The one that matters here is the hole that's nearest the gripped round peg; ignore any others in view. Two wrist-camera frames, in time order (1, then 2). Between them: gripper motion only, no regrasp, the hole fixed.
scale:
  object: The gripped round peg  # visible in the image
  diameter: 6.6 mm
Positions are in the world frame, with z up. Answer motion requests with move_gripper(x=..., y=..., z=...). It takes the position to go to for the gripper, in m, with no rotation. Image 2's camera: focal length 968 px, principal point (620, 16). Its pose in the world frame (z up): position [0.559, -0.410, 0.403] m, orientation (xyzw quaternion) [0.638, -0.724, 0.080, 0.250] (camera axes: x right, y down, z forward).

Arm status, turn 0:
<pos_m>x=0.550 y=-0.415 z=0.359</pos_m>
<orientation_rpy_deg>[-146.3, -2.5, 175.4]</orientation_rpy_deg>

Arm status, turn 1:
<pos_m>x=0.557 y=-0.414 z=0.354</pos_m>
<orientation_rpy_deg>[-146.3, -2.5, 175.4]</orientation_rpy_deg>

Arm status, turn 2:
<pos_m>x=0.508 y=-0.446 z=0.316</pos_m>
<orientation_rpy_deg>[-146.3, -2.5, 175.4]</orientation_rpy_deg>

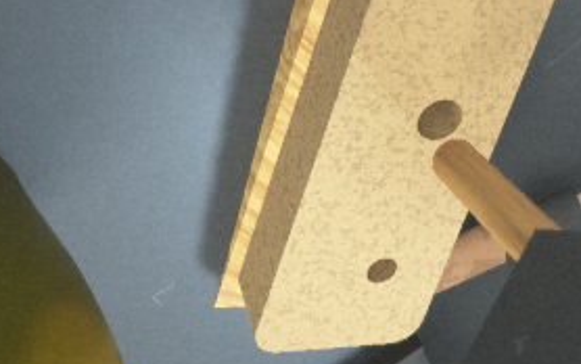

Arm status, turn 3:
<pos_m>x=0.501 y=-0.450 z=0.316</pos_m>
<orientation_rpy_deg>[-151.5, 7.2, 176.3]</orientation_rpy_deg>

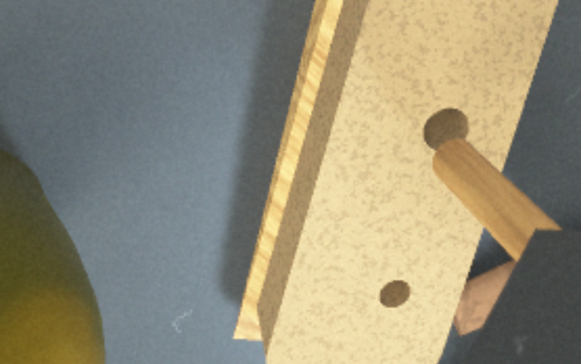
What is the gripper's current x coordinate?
0.501

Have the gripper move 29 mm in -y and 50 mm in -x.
move_gripper(x=0.451, y=-0.479, z=0.316)

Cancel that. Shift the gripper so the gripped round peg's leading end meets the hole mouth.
move_gripper(x=0.502, y=-0.453, z=0.306)

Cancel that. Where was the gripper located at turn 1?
x=0.557 y=-0.414 z=0.354
